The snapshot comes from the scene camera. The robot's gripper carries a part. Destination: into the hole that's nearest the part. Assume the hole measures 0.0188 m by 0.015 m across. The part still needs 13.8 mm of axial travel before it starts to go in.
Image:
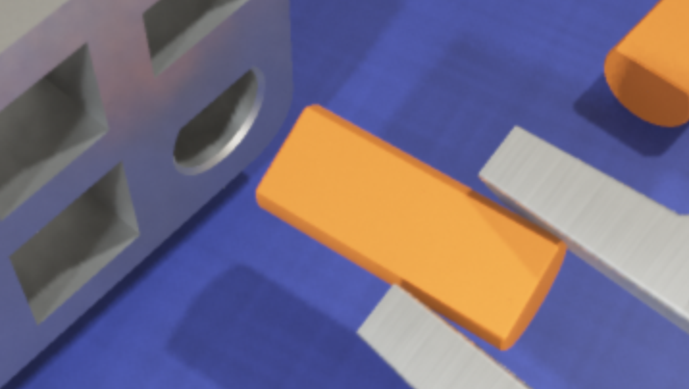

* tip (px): (288, 155)
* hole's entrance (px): (220, 121)
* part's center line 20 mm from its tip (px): (401, 219)
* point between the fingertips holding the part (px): (451, 243)
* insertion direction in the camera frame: [-0.71, -0.55, 0.44]
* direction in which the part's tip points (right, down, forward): [-0.80, -0.46, 0.39]
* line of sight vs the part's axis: 70°
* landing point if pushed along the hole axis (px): (223, 106)

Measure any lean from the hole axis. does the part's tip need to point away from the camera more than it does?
yes

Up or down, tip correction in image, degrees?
Up 7°

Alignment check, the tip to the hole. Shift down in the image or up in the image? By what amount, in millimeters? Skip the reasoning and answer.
2.3 mm down

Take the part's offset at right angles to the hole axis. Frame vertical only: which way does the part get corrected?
Toward the bottom

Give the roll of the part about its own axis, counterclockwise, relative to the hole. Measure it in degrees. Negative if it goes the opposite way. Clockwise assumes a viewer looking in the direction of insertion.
24

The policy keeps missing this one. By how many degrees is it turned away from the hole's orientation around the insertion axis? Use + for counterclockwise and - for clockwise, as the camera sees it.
24°

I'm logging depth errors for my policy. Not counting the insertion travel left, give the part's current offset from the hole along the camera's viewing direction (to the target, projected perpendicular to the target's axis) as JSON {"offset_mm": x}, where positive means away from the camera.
{"offset_mm": -2.2}
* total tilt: 8°
